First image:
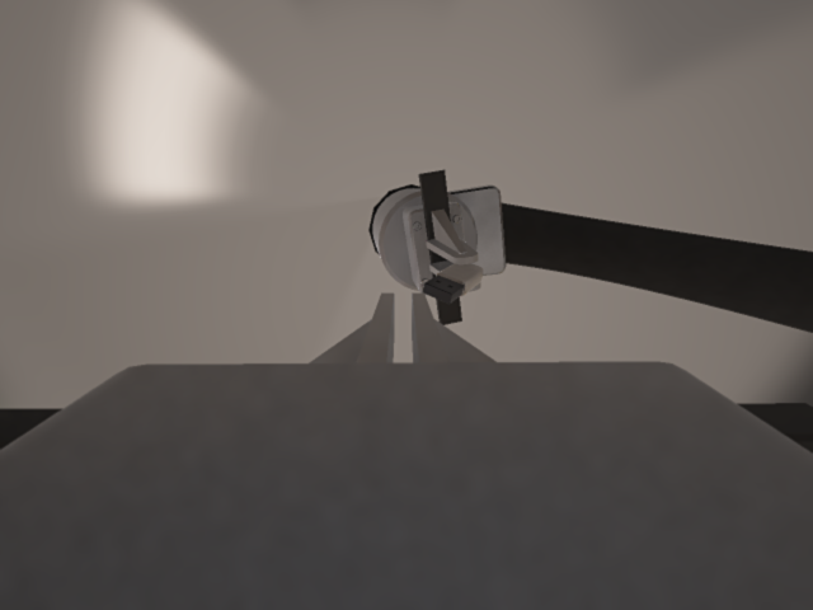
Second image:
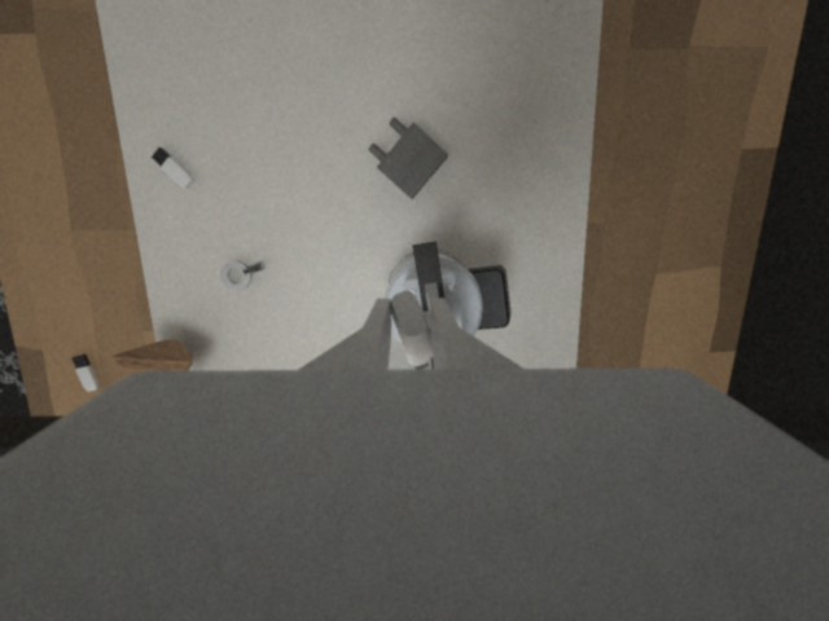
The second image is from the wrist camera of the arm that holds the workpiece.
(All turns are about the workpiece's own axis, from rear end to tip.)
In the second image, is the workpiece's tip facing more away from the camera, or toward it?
away
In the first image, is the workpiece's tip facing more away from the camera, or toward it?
toward
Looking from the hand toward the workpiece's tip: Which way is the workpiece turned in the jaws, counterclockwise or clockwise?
counterclockwise
